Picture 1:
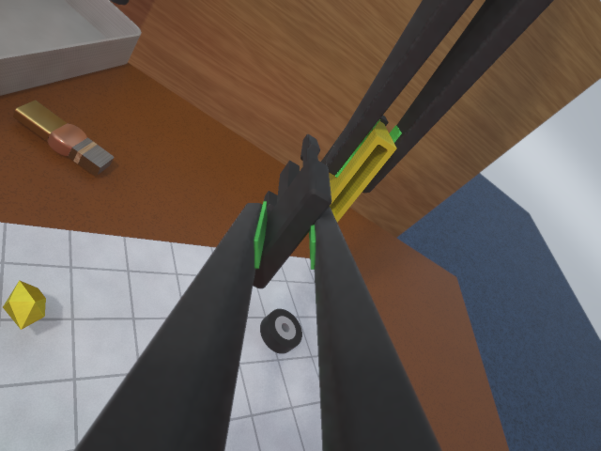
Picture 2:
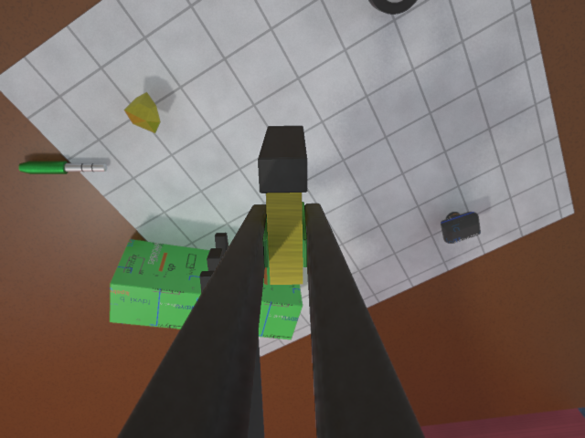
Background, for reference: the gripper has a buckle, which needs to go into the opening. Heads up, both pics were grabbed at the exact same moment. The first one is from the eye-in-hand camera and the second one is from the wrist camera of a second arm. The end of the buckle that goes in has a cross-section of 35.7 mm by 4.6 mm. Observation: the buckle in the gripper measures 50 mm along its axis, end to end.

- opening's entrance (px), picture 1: (355, 182)
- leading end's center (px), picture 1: (289, 169)
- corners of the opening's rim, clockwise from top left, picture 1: (378, 143), (388, 150), (335, 217), (325, 211)
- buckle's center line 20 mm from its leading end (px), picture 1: (288, 194)
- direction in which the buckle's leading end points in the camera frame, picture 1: [0.01, -0.55, 0.83]
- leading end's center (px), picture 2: (214, 252)
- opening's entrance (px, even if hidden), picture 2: (287, 251)
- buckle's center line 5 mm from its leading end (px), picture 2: (216, 264)
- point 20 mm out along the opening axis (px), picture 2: (289, 301)
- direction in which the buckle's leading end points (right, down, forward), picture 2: [-0.02, -0.91, -0.42]
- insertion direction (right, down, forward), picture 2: [-0.02, -0.92, -0.40]
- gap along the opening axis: 3.9 mm
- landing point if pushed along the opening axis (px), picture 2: (213, 242)
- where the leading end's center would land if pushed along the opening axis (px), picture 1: (289, 165)
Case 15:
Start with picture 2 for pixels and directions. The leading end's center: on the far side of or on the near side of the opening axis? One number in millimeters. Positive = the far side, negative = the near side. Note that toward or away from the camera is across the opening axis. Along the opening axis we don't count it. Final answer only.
11.3
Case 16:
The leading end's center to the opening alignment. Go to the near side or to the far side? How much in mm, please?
11.3 mm to the near side
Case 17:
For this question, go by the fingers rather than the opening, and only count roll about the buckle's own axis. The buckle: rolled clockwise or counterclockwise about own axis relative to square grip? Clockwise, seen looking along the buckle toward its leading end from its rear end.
clockwise
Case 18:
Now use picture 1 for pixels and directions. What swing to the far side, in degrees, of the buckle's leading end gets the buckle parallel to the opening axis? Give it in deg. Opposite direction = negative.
1
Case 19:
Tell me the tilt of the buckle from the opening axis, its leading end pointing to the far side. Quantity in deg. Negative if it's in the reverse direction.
-1
